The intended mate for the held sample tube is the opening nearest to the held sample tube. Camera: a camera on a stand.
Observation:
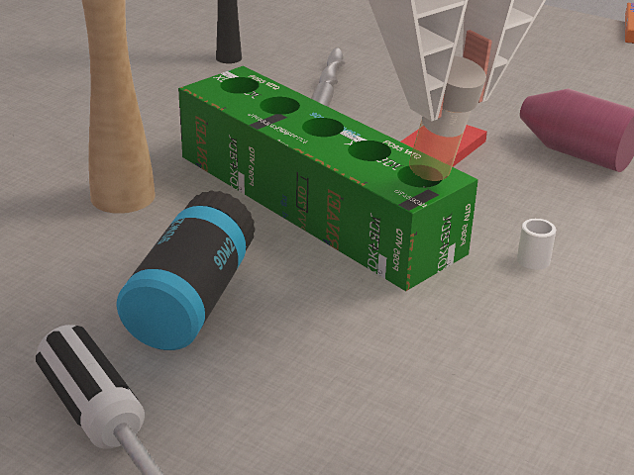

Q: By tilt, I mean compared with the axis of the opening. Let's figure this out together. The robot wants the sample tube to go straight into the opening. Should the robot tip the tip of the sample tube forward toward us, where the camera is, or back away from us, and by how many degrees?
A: Forward toward us, 9 degrees.
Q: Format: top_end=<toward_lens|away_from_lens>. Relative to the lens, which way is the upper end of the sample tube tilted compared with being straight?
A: top_end=toward_lens
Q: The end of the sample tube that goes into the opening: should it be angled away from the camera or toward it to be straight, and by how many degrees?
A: Toward the camera, 9°
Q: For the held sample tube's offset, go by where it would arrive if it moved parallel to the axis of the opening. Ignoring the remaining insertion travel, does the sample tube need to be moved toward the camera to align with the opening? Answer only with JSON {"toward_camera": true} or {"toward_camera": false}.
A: {"toward_camera": false}
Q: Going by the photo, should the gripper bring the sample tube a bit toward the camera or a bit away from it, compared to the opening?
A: A bit away from the camera, 5.5 mm.
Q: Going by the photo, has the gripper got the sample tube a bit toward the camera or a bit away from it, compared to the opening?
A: A bit toward the camera, 5.5 mm.
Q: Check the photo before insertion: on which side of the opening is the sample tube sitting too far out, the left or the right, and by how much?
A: The right, 3.4 mm
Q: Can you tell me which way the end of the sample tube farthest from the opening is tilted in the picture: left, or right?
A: Right
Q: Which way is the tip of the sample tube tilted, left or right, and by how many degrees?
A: Left, 9 degrees
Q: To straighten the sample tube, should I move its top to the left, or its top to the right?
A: Top to the left
